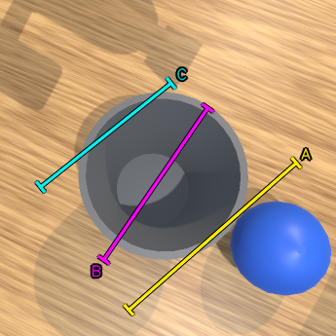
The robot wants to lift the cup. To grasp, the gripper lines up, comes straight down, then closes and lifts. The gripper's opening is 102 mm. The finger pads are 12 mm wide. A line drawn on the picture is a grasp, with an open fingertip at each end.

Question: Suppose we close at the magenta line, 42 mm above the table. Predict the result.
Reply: It's held firmly, and lifts cleanly.
